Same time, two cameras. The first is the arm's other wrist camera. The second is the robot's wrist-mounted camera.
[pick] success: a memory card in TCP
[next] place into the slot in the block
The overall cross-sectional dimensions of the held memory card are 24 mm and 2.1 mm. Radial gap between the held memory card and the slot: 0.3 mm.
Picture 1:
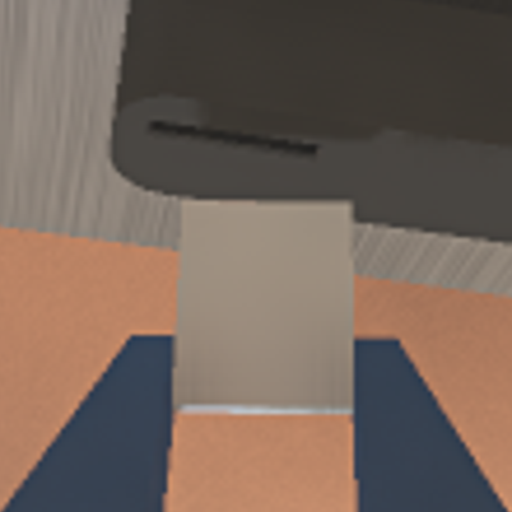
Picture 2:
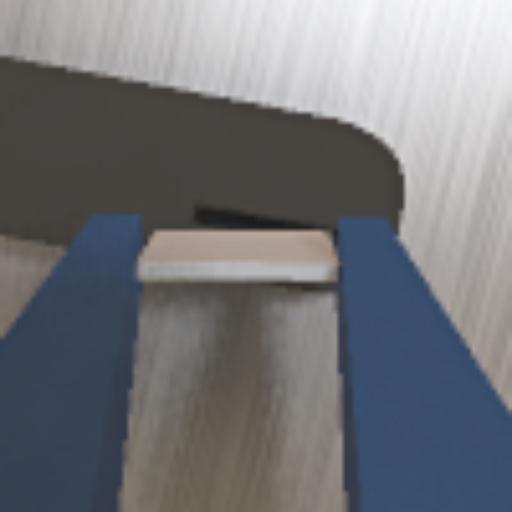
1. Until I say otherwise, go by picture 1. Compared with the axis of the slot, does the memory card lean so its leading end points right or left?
left
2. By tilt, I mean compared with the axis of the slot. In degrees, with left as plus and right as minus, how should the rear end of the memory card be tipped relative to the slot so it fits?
+2°
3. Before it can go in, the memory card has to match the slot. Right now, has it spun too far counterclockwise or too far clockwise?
counterclockwise
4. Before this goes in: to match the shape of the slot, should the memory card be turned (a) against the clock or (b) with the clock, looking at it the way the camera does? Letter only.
b
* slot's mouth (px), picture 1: [234, 140]
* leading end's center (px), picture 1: [267, 204]
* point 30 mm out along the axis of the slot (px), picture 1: [219, 322]
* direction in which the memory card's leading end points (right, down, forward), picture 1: [0.01, -0.91, 0.42]
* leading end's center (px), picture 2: [242, 237]
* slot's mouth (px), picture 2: [276, 229]
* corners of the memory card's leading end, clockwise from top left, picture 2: [156, 229], [328, 231], [327, 246], [156, 244]
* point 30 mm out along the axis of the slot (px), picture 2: [288, 258]
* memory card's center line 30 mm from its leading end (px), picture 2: [238, 268]
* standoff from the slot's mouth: 11 mm
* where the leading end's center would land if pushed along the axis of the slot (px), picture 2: [240, 228]
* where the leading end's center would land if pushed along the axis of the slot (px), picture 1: [271, 142]
